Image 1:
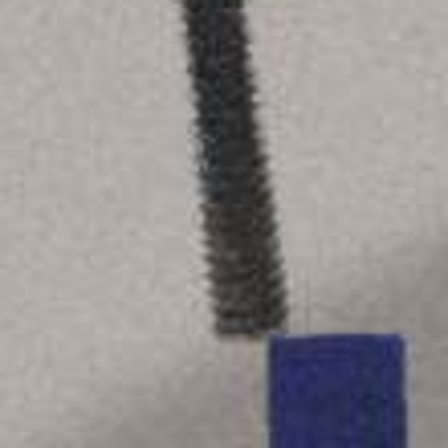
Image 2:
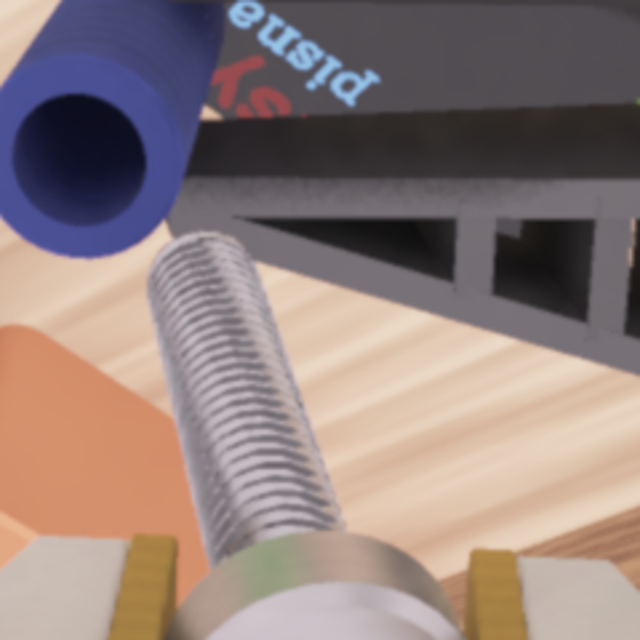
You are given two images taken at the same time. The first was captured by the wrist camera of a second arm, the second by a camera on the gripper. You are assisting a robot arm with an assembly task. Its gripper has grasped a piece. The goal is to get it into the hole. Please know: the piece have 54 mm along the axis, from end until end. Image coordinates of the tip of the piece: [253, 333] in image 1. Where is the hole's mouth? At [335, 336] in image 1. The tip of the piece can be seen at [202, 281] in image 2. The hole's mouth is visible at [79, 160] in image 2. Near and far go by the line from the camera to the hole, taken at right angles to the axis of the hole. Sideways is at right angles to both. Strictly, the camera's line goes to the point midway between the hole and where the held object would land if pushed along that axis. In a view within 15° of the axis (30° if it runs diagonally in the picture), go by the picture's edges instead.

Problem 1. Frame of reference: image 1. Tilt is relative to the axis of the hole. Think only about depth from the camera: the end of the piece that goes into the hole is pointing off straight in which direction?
Away from the camera

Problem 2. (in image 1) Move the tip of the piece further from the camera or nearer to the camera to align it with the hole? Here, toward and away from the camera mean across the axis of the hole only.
further

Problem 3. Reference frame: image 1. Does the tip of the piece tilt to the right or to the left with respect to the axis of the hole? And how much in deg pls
right, 6°

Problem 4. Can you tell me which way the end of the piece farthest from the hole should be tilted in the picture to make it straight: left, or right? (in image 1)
Right
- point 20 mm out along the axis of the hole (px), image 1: [330, 140]
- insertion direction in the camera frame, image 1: [0.02, 0.99, -0.11]
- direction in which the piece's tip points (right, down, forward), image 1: [0.12, 0.99, 0.07]
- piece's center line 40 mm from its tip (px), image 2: [286, 578]
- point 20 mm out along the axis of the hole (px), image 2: [38, 245]
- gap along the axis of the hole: 0.9 mm
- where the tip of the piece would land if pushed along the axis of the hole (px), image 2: [202, 278]
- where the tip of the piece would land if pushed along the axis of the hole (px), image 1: [253, 342]
